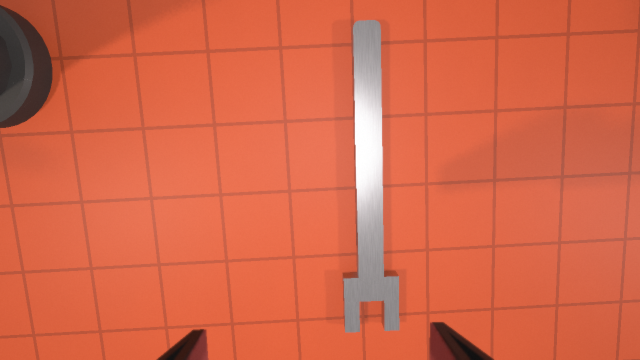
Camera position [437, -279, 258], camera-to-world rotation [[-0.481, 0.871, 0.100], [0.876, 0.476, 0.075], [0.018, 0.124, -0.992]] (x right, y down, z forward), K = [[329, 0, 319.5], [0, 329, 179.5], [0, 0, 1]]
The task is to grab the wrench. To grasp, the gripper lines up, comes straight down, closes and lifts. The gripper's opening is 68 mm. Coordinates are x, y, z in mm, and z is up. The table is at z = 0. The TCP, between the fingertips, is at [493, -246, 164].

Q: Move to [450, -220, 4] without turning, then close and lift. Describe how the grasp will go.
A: It's held firmly, and lifts cleanly.
